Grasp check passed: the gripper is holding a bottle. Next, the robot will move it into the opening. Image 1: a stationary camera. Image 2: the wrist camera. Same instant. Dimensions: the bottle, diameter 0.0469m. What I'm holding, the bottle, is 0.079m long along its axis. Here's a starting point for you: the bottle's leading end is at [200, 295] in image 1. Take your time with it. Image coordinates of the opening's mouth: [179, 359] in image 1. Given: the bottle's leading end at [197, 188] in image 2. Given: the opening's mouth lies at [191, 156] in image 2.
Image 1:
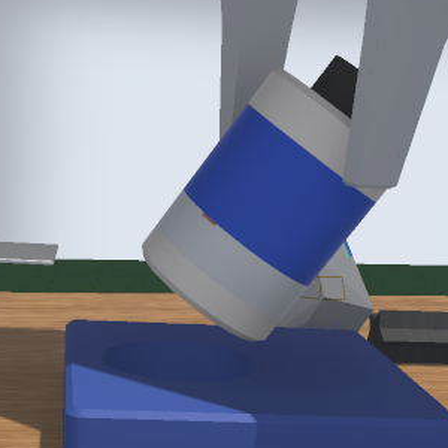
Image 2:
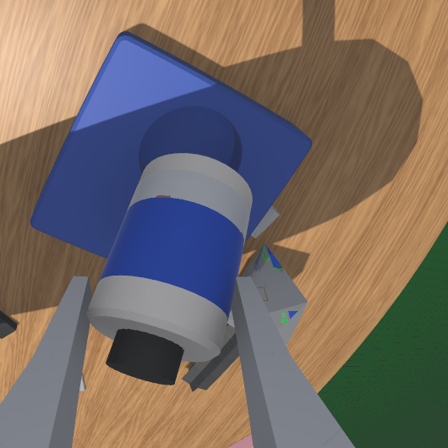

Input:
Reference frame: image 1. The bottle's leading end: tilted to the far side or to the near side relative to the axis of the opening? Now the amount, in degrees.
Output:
2° to the far side
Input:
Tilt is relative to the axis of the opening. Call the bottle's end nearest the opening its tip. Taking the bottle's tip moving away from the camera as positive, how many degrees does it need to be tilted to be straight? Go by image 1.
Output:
-2°
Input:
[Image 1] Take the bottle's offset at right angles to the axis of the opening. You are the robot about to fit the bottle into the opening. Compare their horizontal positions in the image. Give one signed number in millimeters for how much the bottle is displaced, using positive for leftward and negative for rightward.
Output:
-5.0 mm
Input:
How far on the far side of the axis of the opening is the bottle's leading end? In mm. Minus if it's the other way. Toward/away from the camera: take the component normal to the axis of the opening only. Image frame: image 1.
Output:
+3.5
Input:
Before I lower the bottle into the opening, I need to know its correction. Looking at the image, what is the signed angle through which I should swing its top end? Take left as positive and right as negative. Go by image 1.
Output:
33°
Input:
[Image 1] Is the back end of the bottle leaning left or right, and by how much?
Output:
Right, 33°
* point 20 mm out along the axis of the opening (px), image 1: [183, 295]
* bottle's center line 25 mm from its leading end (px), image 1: [251, 230]
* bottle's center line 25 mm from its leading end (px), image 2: [182, 239]
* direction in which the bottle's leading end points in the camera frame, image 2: [0.27, -0.73, 0.63]
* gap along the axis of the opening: 19.5 mm
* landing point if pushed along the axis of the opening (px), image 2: [190, 168]
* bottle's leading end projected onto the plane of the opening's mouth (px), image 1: [196, 358]
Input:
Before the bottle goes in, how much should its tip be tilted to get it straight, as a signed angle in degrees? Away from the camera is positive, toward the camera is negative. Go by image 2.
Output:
+19°
